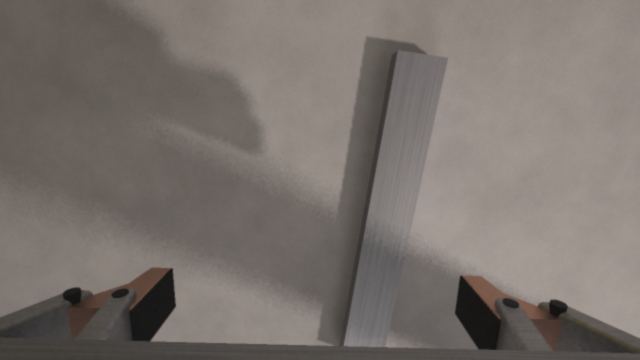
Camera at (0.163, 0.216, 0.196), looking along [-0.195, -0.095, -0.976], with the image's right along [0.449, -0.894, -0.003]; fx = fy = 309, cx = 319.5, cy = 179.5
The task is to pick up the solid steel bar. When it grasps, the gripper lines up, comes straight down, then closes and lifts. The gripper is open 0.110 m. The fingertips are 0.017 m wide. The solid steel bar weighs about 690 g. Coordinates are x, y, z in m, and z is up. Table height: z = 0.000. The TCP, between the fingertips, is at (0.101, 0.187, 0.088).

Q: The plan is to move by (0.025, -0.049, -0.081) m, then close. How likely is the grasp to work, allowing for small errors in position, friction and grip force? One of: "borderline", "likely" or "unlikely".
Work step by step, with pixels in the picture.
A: Open fingertips: (317, 217) and (488, 221)
Their height above the table: 0.007 m
Way in: clear.
The fingers overlap it by 0.008 m from their tips.
Width at the pads: 0.029 m
Once gripped, the pads press on it head-on.
Weight: about 690 g
Center of mass: (385, 223), 0.003 m horizontally from the middle of where it's gripped
The pads can hold that.
Answer: likely
